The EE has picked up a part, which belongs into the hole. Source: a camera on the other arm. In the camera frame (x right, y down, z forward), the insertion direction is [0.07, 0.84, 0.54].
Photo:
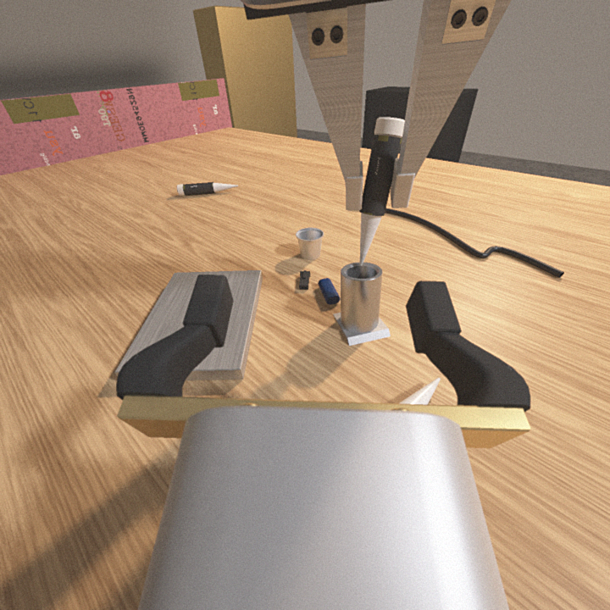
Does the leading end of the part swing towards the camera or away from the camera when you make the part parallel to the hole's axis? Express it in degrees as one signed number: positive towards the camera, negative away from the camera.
-8

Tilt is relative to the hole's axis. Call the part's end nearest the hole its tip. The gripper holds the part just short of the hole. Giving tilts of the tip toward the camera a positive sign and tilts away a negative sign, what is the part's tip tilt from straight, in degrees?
+8°

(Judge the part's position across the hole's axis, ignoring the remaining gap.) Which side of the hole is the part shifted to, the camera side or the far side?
The far side, 8.9 mm.

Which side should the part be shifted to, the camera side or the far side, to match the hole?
The camera side, 8.9 mm.

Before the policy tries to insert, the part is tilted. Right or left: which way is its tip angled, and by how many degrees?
Left, 10 degrees

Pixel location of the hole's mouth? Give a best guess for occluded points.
(361, 270)

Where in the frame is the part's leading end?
(360, 265)

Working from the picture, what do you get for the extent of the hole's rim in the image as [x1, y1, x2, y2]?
[345, 264, 376, 277]

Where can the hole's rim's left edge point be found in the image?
(345, 270)

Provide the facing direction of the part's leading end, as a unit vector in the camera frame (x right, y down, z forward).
[-0.12, 0.89, 0.44]

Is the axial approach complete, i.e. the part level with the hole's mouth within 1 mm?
yes

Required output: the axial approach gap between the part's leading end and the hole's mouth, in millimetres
0.3 mm

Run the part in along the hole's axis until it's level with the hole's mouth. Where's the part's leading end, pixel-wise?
(360, 265)
